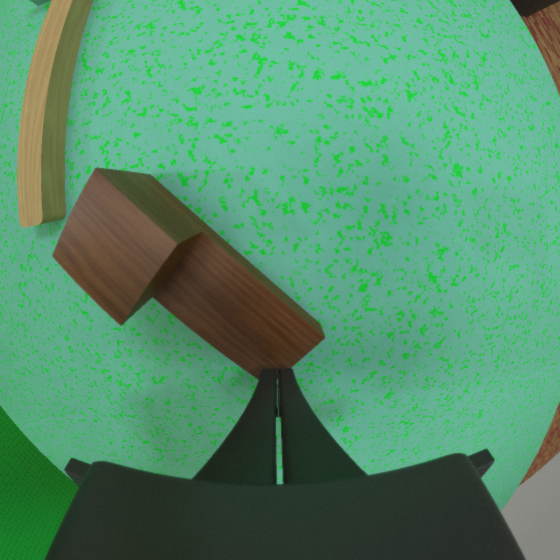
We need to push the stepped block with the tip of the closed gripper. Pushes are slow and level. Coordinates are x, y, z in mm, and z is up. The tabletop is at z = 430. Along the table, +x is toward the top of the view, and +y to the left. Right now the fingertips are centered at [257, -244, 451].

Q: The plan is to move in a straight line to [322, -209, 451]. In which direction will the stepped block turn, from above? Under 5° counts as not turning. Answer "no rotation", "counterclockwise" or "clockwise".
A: counterclockwise

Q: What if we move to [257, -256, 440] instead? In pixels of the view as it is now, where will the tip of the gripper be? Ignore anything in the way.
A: [302, 359]

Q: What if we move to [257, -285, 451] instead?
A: [366, 369]
